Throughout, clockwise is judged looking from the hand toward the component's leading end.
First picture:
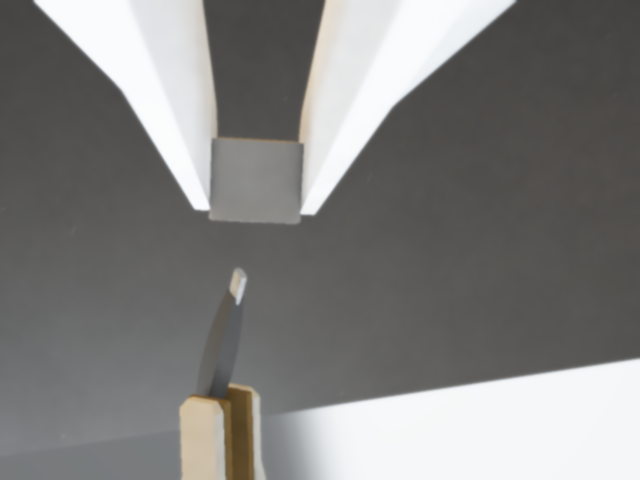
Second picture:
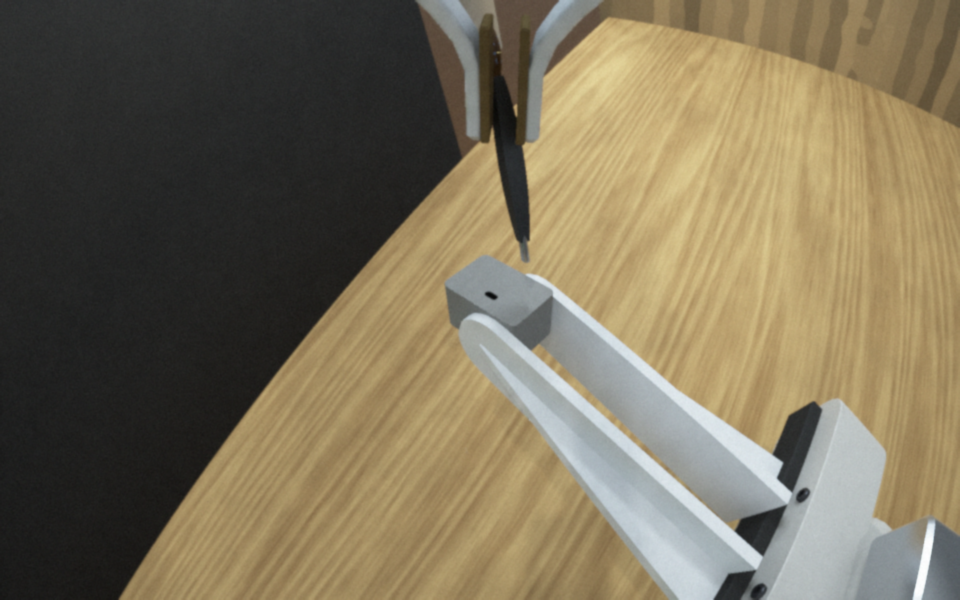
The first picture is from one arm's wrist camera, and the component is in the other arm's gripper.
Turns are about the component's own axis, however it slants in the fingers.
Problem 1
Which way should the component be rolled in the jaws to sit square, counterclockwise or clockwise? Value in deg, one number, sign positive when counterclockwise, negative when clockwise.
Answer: -20
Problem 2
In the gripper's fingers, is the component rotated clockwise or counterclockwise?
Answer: Counterclockwise
